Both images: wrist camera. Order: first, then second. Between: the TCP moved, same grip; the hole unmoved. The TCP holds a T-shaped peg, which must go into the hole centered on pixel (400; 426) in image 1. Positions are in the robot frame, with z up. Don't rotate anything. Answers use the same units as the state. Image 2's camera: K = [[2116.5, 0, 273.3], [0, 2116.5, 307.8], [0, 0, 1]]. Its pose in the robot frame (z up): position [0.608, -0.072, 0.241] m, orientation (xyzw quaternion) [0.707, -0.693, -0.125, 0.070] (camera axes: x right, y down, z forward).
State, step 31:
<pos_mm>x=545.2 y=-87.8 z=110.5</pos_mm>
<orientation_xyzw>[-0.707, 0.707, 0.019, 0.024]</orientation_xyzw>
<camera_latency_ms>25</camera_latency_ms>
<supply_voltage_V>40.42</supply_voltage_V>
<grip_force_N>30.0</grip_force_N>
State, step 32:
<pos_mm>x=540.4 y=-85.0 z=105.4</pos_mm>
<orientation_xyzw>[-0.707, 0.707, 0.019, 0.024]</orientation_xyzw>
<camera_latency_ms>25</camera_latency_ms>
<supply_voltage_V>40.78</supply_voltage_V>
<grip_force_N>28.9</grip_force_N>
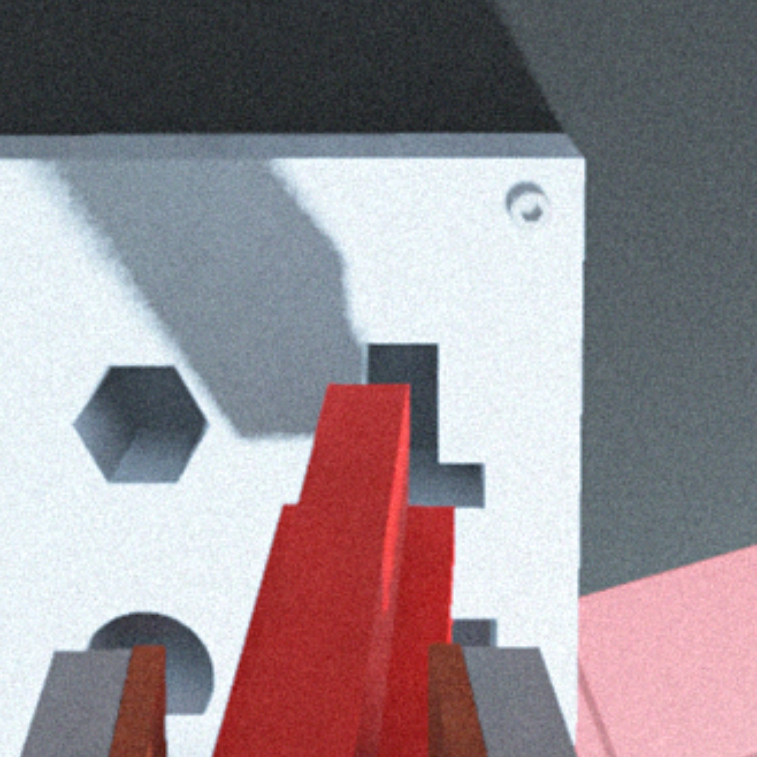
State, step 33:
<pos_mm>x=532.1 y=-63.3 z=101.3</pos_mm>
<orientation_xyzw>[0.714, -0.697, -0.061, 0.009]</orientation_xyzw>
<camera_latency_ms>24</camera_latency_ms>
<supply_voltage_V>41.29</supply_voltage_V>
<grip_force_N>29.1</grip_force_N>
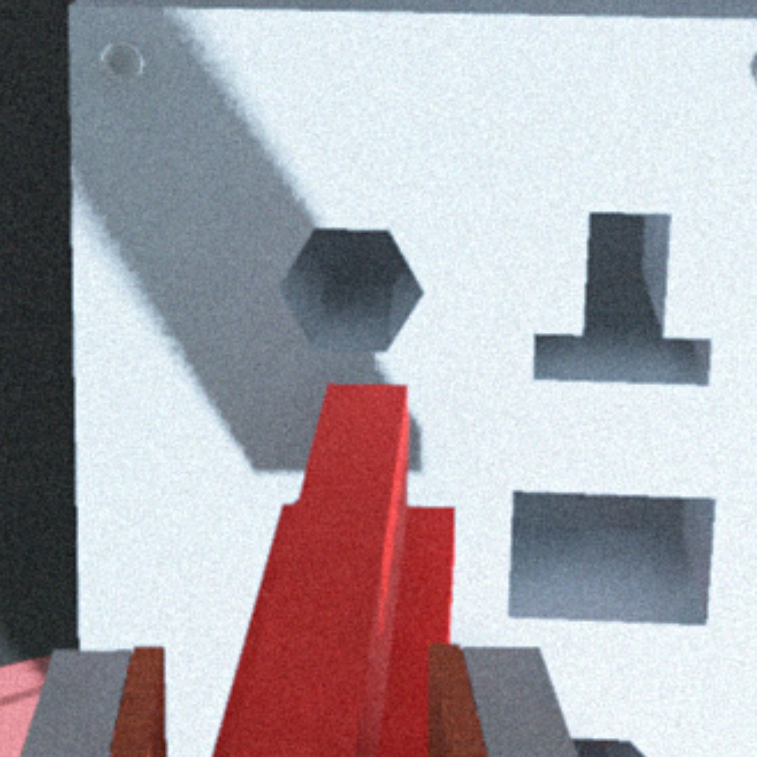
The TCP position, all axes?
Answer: x=532.1 y=-63.3 z=101.3
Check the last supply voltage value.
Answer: 41.29 V
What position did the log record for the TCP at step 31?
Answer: x=545.2 y=-87.8 z=110.5
